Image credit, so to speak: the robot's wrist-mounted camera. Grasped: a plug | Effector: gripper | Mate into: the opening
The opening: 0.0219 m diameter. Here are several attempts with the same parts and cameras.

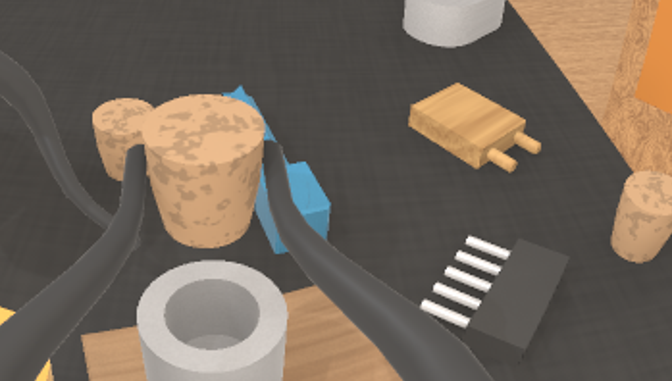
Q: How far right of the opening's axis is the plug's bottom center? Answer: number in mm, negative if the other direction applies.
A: 0
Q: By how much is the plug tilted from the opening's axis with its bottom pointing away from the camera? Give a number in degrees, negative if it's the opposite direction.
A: 0
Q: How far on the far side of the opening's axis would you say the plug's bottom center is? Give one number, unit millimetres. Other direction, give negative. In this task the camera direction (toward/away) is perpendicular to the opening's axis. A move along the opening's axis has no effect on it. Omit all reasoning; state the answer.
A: 3
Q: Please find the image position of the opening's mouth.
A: (211,312)

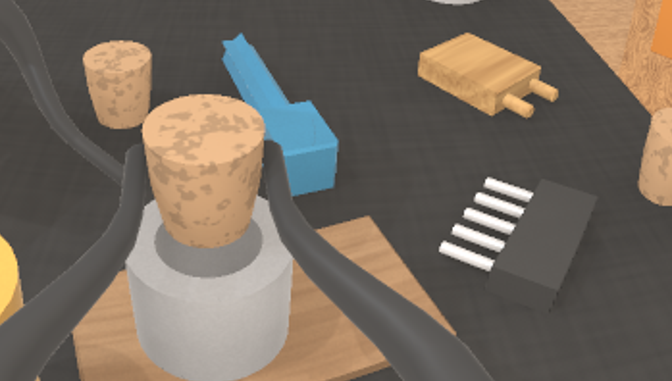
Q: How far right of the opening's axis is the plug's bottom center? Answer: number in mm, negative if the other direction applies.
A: 0
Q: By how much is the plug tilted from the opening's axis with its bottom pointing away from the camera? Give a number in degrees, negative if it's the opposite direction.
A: 1
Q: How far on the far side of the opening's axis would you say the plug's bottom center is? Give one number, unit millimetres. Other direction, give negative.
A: 5
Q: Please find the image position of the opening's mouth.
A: (208,239)

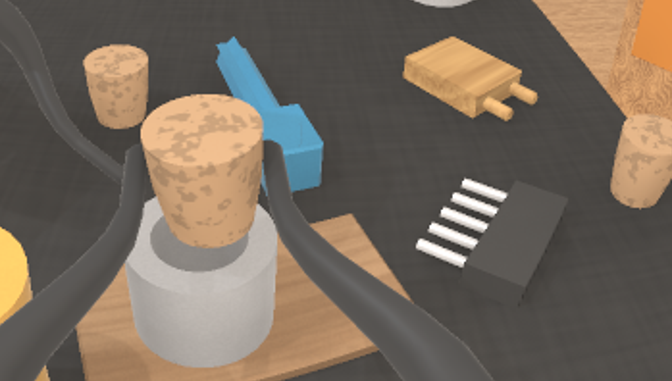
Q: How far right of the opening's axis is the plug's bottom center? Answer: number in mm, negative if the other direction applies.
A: 3
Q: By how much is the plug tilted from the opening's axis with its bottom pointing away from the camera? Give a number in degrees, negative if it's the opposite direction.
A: 0
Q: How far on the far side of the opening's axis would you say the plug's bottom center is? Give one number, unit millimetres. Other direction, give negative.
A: -5
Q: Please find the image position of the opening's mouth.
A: (199,236)

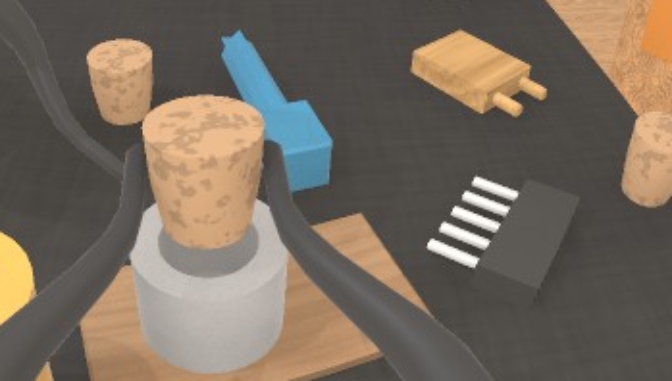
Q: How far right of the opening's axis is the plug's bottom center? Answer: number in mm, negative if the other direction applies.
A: 0
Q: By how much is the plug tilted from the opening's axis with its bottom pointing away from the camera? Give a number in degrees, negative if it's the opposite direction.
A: -5
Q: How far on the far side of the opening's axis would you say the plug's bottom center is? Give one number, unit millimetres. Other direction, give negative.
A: -3
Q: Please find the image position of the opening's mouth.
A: (208,240)

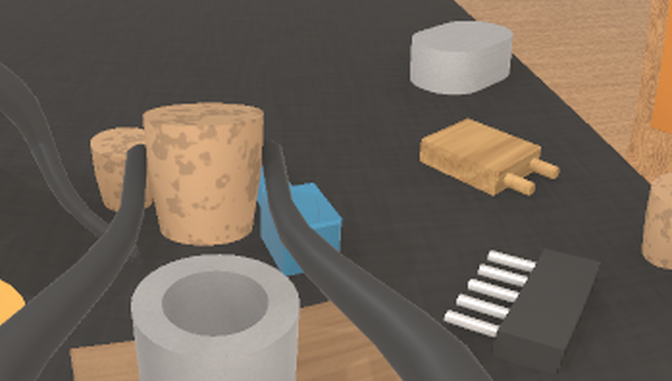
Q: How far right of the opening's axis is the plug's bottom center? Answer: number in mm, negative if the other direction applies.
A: -1
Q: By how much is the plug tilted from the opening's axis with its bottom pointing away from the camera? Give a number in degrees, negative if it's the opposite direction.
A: -13
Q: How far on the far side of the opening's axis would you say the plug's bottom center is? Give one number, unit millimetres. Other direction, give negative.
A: 3
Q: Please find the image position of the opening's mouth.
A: (215,301)

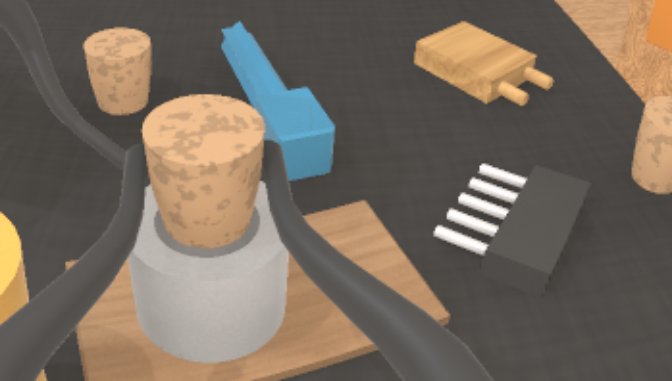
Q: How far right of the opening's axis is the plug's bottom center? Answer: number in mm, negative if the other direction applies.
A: 0
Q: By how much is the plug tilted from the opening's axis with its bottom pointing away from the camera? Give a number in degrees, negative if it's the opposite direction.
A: 0
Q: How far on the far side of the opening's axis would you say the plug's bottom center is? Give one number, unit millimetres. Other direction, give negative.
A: 0
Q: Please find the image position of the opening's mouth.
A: (206,220)

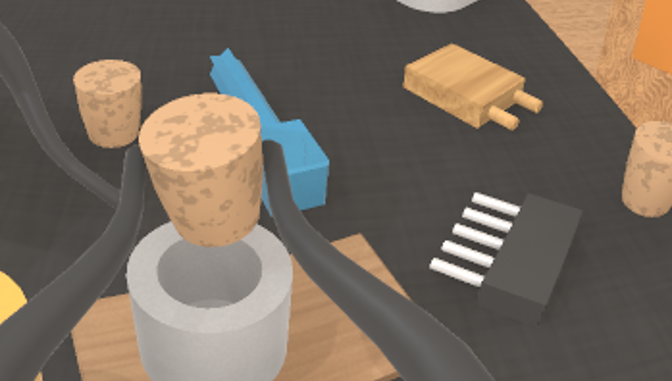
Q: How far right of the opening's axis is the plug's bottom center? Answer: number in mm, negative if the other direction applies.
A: 2
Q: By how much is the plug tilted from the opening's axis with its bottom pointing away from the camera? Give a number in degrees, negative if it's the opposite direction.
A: 3
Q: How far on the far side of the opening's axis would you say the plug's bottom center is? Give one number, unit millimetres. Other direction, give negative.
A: 7
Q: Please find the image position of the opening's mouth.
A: (209,269)
